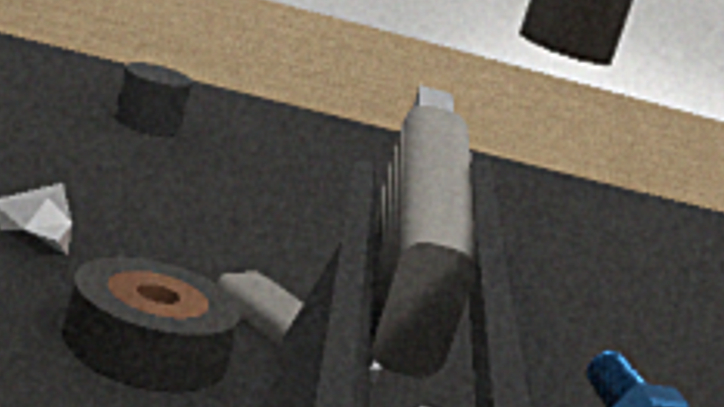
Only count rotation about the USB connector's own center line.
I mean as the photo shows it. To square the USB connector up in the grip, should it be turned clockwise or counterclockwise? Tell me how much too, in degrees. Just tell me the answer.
16.5° counterclockwise
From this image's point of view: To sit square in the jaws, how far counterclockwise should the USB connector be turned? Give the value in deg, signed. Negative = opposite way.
16.5
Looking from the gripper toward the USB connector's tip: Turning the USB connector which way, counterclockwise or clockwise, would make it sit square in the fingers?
counterclockwise
